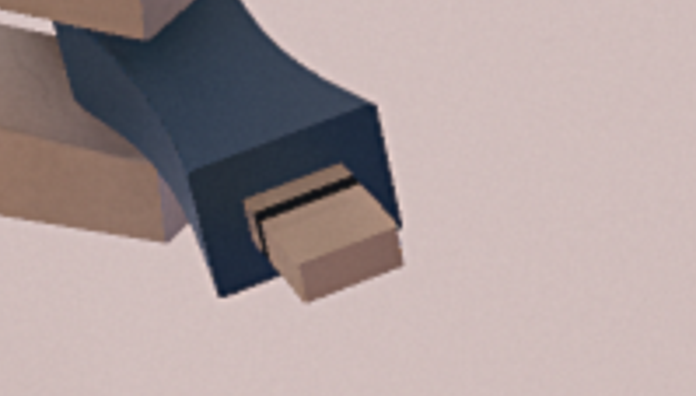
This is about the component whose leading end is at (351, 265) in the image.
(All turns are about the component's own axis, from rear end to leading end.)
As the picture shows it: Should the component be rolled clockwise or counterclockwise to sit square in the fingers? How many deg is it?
7° clockwise
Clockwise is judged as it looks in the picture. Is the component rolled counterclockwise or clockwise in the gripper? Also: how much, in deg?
7° counterclockwise
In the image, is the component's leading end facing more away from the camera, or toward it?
toward
